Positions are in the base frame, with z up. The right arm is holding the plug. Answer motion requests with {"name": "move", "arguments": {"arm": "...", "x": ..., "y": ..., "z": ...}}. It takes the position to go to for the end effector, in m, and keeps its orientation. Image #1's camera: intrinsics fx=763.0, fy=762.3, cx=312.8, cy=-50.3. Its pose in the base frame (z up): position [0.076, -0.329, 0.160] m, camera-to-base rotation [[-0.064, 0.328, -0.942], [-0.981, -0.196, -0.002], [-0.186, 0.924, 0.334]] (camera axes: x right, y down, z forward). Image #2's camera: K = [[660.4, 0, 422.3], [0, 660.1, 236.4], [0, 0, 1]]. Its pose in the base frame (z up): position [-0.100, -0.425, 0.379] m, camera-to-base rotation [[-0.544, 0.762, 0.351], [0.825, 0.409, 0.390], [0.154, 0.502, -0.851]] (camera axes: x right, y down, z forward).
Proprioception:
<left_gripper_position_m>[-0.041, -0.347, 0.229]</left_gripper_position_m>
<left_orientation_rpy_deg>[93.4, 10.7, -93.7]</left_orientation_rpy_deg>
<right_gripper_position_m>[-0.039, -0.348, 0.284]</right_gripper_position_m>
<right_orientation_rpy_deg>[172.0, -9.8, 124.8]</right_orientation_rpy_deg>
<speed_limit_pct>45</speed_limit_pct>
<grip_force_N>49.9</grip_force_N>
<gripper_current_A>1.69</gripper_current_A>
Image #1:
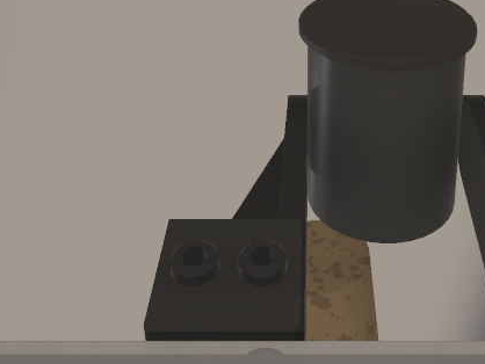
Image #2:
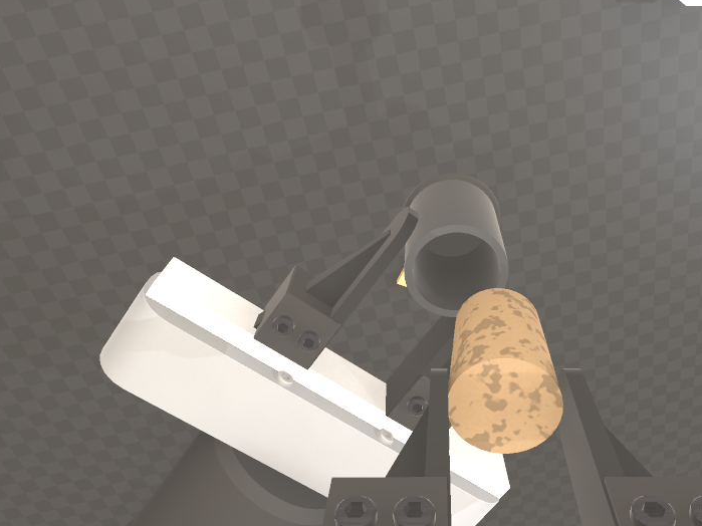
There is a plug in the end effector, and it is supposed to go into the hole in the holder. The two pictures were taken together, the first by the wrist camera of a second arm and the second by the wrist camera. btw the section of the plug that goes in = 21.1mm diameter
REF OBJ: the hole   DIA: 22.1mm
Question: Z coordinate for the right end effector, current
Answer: 0.284 m
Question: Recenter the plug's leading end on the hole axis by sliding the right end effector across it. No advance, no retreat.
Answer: {"name": "move", "arguments": {"arm": "right", "x": -0.040, "y": -0.359, "z": 0.282}}
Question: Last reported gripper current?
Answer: 1.69 A
